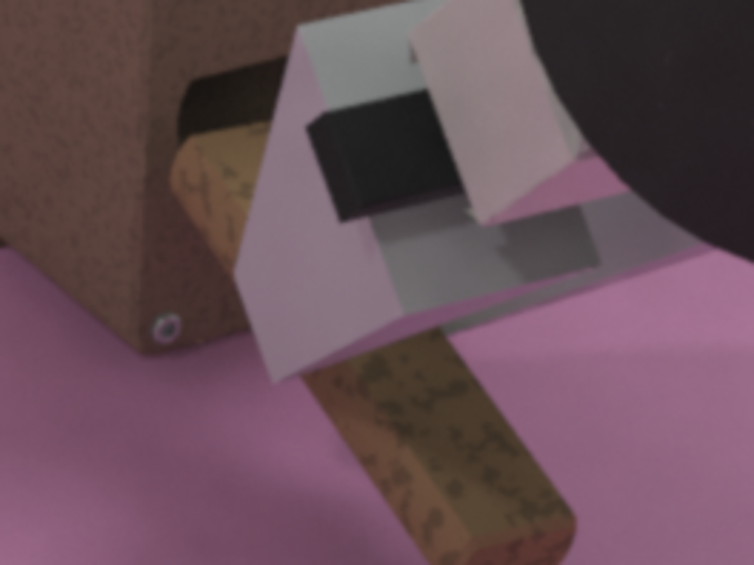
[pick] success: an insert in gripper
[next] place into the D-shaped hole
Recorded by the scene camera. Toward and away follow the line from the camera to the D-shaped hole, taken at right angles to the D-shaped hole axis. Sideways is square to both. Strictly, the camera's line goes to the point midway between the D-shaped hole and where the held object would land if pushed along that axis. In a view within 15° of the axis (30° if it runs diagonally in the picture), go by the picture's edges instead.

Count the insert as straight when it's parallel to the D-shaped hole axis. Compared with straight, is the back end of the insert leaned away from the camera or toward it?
Away from the camera
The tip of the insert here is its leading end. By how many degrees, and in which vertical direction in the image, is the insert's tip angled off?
14° up
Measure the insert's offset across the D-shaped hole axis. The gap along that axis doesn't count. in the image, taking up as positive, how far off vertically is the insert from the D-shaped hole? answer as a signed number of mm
-6 mm
